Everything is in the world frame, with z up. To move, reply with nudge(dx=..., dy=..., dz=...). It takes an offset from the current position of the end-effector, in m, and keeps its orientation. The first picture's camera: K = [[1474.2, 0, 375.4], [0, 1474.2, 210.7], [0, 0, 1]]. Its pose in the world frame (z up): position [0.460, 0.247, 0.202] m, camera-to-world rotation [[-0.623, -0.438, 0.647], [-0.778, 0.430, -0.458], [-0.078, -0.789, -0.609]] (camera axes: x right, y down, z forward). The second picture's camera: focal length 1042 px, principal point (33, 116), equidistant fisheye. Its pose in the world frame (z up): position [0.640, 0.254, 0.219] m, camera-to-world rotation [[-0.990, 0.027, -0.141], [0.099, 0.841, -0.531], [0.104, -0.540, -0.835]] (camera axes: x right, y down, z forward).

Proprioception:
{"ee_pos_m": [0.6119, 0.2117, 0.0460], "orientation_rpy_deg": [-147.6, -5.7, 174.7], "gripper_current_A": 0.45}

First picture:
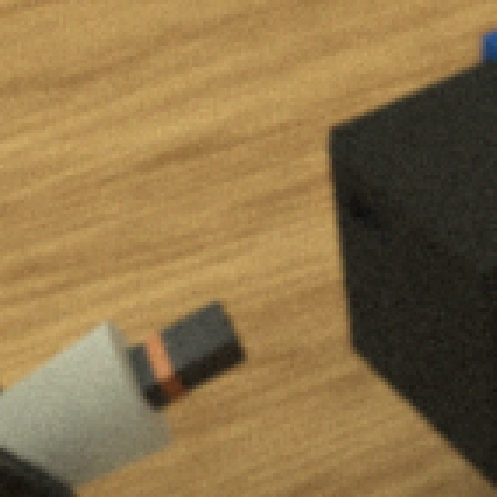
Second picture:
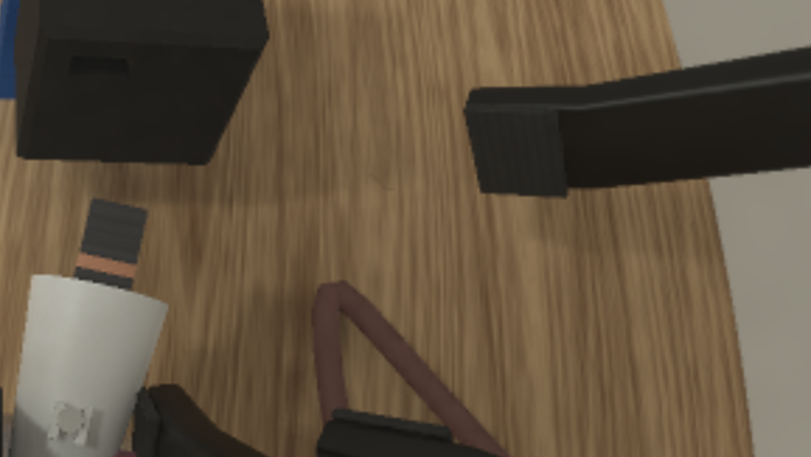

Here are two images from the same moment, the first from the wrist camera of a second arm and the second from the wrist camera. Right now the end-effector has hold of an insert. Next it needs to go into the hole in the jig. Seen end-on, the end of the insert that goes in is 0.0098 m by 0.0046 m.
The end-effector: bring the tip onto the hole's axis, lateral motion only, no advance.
nudge(dx=0.0026, dy=-0.0002, dz=0.0047)
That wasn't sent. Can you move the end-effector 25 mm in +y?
nudge(dx=0.0000, dy=0.0250, dz=0.0000)
